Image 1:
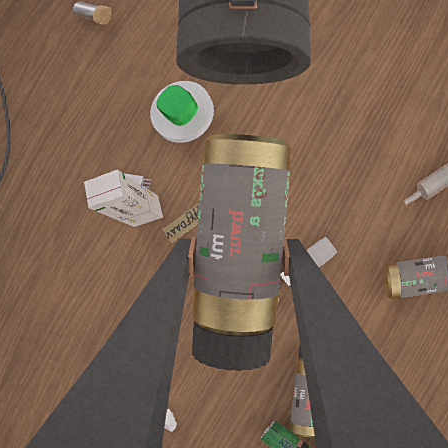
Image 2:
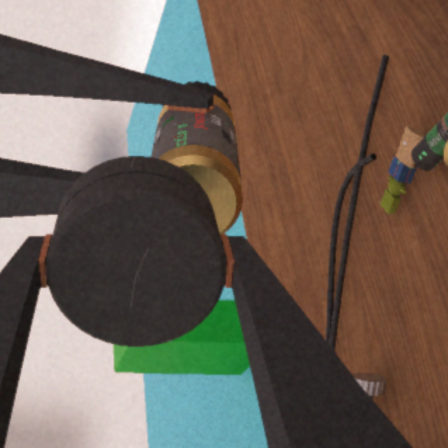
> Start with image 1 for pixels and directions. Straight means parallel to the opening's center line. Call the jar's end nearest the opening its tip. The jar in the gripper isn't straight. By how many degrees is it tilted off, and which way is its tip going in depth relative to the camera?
5.7°, tip toward the camera
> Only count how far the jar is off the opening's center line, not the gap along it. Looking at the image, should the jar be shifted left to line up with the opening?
Yes
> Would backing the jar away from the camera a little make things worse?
Yes
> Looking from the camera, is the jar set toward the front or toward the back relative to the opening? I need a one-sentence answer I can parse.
It is set toward the back.
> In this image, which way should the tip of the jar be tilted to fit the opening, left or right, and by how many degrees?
Left, 4.5 degrees
